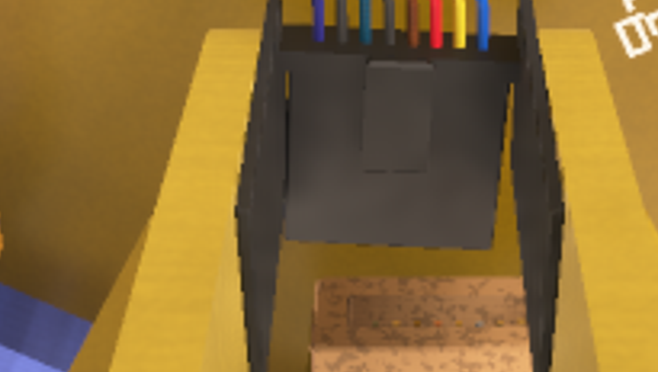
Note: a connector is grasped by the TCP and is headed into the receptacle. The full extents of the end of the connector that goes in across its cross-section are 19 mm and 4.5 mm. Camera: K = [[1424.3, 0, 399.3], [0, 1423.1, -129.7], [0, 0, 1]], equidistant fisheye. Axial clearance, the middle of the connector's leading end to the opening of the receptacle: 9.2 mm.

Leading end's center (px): (388, 233)
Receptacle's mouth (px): (448, 310)
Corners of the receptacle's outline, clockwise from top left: (347, 295), (548, 293), (552, 325), (345, 326)
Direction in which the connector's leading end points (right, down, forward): [-0.06, 0.93, 0.36]
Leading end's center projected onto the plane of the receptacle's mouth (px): (388, 311)
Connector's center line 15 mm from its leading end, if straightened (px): (387, 92)
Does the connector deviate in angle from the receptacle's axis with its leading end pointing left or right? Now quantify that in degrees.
3.3 degrees left
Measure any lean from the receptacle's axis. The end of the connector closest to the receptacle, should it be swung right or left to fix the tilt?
It should be swung right.
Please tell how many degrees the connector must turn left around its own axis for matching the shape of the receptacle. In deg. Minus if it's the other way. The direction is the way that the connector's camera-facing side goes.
0.0
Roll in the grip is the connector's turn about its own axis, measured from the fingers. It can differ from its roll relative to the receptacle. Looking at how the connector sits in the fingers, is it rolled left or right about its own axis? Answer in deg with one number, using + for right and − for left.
0.0
